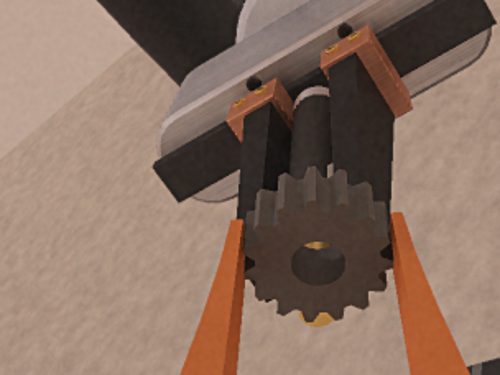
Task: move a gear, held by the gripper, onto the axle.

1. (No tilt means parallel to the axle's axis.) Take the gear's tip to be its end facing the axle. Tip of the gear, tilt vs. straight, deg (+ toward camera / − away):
9.4°

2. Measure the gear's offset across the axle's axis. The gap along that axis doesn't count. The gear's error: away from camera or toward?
Toward the camera.

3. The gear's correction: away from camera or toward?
Away from the camera.

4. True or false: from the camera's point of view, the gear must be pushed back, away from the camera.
True
